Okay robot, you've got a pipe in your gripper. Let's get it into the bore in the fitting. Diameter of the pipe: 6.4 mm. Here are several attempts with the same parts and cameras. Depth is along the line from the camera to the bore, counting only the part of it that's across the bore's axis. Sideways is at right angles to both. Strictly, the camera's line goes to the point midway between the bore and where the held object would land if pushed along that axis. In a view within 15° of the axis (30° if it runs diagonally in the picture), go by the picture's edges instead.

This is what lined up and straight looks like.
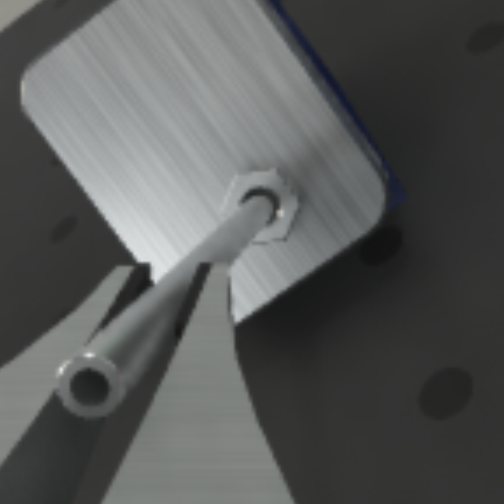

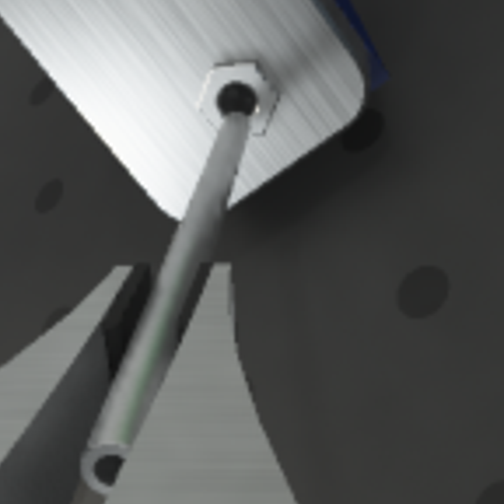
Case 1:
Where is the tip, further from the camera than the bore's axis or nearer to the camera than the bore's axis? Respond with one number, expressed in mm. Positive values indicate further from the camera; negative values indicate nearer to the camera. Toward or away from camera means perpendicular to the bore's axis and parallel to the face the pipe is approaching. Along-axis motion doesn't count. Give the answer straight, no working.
+2.9
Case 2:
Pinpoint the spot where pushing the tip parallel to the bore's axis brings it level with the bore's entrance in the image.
[240, 118]
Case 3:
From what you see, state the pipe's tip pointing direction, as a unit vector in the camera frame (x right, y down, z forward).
[0.01, -0.41, 0.91]

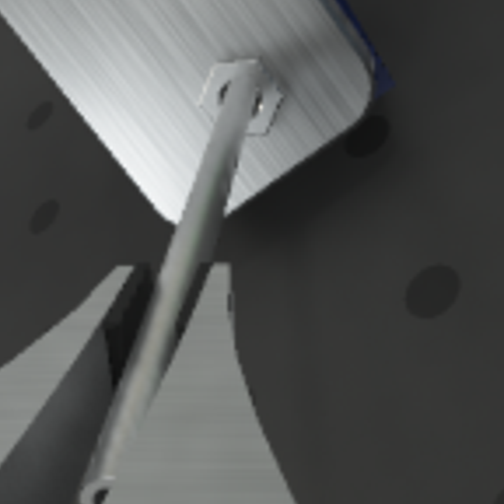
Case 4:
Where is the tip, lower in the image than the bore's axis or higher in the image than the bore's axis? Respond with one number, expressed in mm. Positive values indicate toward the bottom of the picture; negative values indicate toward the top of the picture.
-2.8
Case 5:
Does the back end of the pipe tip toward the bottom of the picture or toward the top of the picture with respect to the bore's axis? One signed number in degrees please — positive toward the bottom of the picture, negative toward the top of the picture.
+10
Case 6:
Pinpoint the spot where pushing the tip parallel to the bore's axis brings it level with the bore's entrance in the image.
[244, 87]
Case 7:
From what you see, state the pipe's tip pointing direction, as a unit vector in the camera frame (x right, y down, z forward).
[0.03, -0.49, 0.87]
